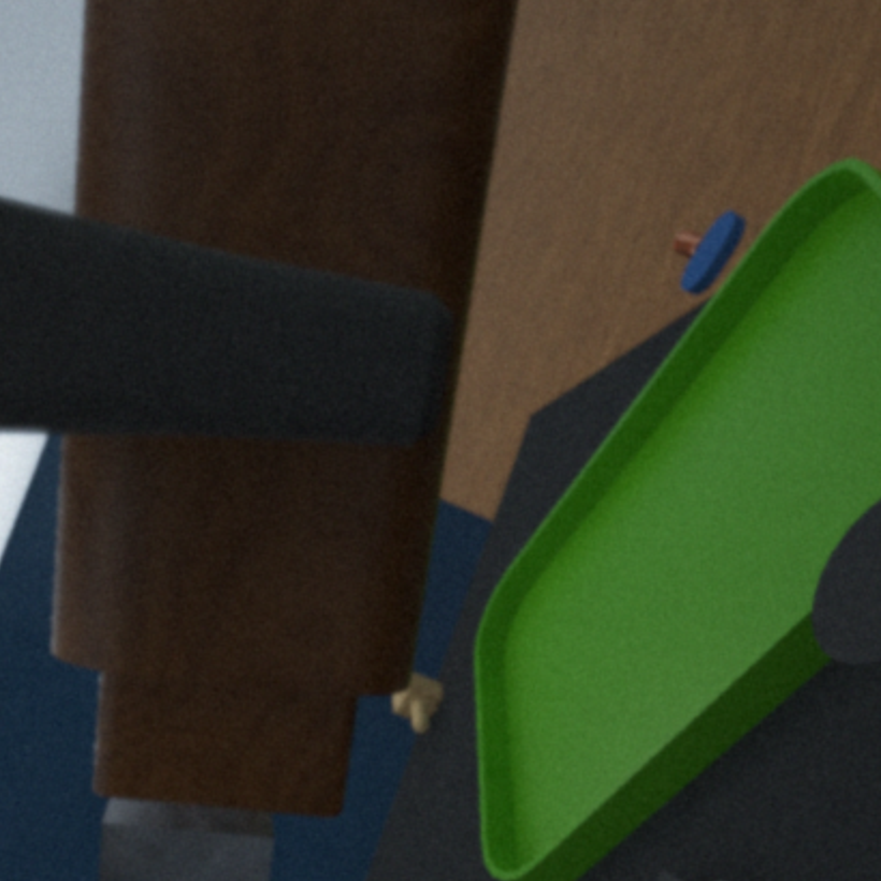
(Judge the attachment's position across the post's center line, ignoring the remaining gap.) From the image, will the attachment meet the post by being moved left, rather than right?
Yes
